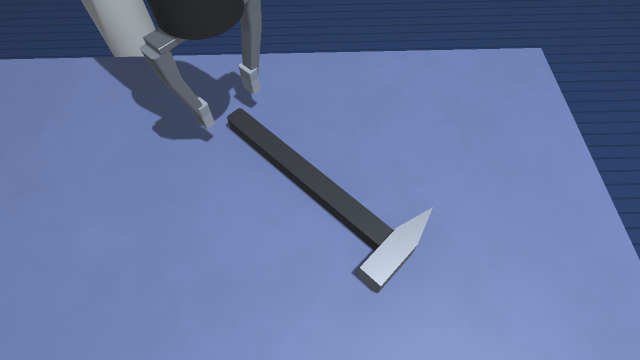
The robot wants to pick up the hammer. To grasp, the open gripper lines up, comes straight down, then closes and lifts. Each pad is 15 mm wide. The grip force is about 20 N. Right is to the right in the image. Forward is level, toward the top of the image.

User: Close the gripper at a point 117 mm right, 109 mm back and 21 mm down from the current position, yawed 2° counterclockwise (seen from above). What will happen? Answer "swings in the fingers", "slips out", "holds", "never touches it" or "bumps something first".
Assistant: holds
